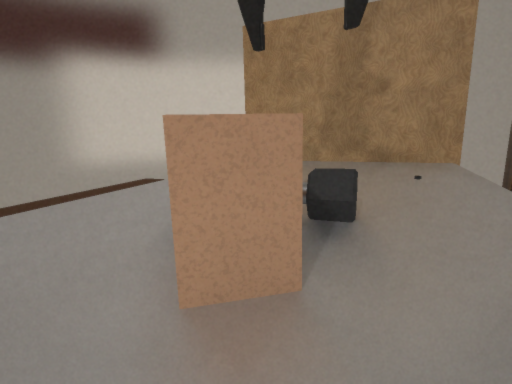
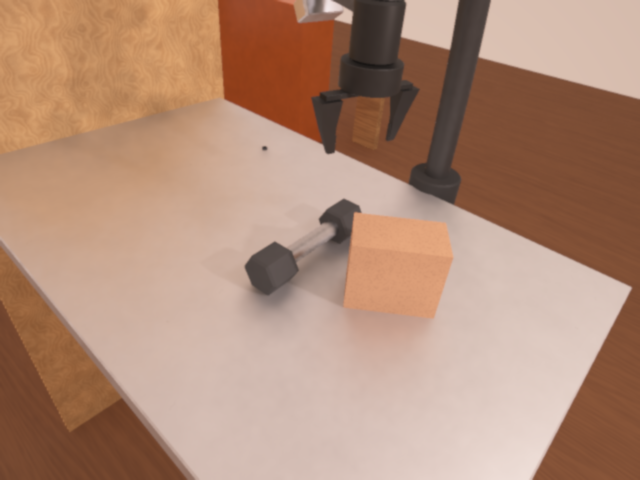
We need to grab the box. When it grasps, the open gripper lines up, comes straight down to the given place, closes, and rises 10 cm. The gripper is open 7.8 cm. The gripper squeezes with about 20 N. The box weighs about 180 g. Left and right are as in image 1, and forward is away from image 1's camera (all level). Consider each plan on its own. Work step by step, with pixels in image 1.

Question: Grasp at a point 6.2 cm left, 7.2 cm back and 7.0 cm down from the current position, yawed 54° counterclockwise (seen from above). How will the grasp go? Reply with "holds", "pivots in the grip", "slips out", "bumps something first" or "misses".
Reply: Open fingertips: (160, 126) and (278, 124)
Their height above the table: 9.3 cm
Way in: clear.
The fingers overlap it by 0.3 cm from their tips.
Width at the pads: 6.6 cm
Once gripped, the pads press on it head-on.
Weight: about 180 g
Center of mass: (225, 192), 0.1 cm horizontally from the middle of where it's gripped
The pads can hold that.
Answer: holds

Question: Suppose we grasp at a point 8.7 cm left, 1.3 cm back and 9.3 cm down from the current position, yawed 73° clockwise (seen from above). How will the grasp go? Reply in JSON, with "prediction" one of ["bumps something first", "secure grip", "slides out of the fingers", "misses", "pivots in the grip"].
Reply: Open fingertips: (174, 159) and (223, 151)
Their height above the table: 7.0 cm
Way in: a finger hits the box at (171, 123).
Answer: {"prediction": "bumps something first"}
